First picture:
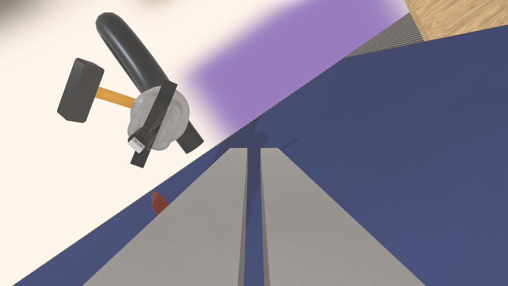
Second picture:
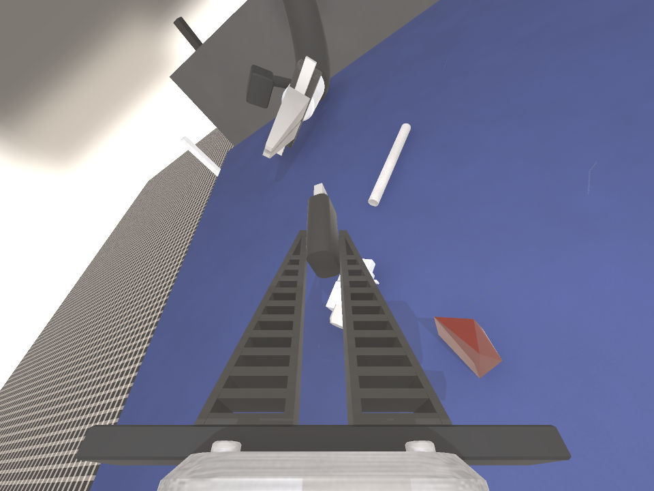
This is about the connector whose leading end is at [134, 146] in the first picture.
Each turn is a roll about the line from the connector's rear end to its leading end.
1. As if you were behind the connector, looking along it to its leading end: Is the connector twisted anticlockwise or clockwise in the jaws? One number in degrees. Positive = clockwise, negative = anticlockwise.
-21
